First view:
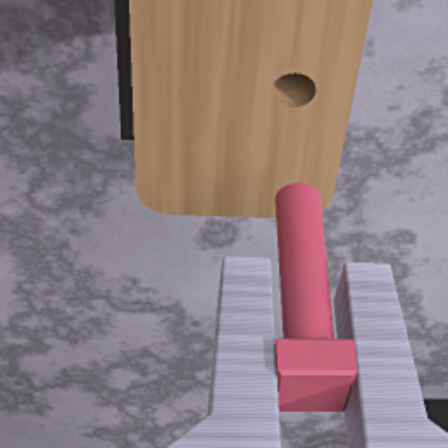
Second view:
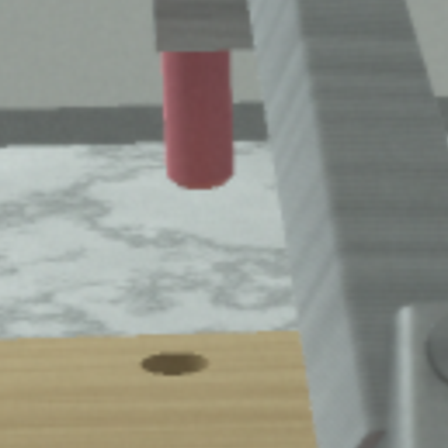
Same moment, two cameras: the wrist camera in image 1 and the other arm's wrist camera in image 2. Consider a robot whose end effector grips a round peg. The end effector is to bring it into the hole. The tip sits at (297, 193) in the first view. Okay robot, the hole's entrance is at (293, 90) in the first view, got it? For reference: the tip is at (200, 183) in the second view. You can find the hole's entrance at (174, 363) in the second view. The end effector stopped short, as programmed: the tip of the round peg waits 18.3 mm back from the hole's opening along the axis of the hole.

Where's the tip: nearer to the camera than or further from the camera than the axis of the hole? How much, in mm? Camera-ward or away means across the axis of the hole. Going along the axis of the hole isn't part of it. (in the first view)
3.1 mm further
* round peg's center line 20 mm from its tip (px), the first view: (306, 305)
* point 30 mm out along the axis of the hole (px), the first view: (306, 241)
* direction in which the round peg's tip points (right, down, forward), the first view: [-0.06, -0.82, 0.57]
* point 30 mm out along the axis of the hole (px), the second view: (163, 67)
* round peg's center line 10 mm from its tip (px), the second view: (197, 83)
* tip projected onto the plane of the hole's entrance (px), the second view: (207, 363)
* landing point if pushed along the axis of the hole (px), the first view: (290, 106)
